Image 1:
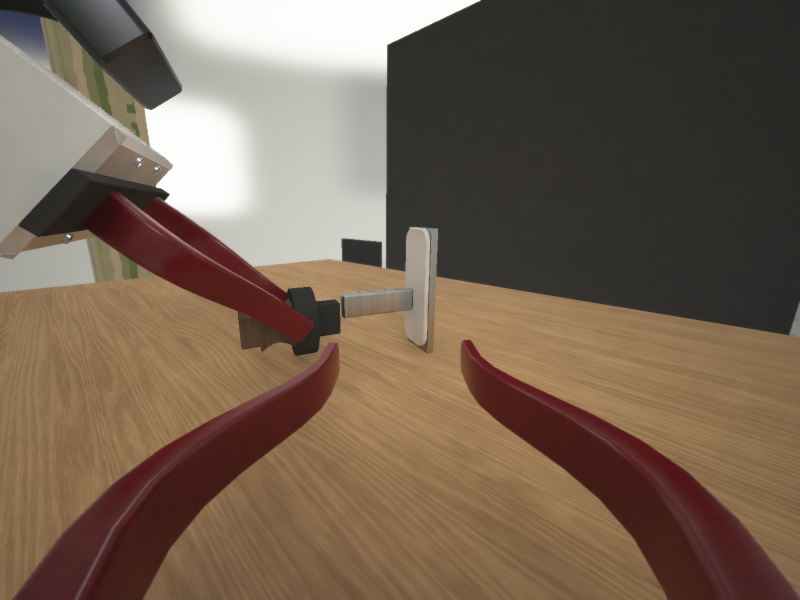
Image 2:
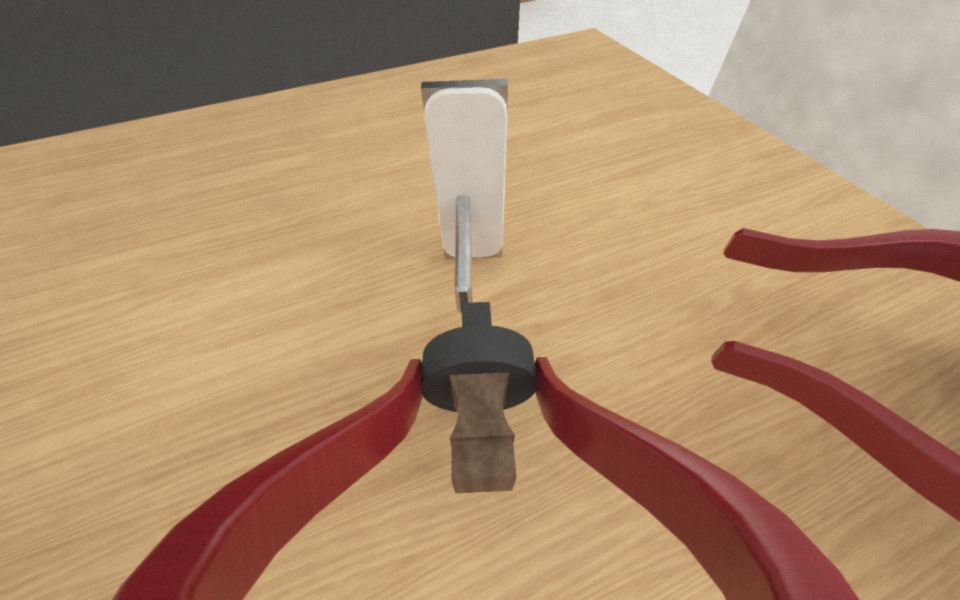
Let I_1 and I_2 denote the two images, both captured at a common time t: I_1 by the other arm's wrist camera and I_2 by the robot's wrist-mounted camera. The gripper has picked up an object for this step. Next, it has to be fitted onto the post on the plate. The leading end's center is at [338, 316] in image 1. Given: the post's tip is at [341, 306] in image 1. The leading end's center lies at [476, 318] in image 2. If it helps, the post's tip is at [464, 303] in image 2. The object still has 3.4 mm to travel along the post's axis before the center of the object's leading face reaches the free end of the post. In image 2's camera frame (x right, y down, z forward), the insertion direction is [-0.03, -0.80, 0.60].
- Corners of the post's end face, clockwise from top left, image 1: [340, 295], [341, 296], [341, 316], [340, 315]
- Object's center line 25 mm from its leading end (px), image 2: [478, 376]
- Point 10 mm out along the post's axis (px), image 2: [464, 324]
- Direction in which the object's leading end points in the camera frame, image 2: [-0.05, -0.80, 0.60]
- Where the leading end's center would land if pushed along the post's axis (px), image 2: [475, 310]
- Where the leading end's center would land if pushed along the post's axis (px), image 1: [343, 315]
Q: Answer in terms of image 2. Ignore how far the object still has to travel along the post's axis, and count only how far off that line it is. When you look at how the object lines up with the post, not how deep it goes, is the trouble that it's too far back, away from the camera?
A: Yes
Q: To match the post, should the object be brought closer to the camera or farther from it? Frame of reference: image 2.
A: Closer
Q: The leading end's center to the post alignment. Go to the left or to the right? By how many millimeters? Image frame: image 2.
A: 4.6 mm left
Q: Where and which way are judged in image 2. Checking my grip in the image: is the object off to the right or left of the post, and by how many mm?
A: Right, 4.6 mm
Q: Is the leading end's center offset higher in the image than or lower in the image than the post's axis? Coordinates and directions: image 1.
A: Lower
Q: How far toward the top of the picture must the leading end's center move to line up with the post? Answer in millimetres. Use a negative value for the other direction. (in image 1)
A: +6.6
